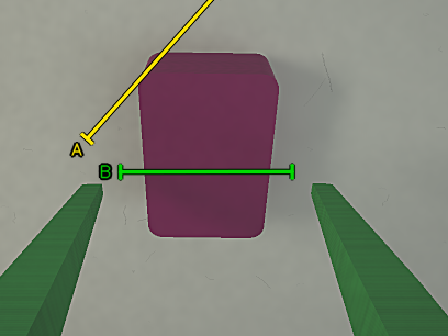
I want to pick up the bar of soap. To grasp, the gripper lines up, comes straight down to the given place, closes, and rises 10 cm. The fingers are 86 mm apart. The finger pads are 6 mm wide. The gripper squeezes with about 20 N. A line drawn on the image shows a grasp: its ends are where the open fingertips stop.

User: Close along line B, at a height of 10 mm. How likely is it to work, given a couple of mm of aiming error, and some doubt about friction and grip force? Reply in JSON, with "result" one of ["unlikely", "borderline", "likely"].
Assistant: {"result": "likely"}
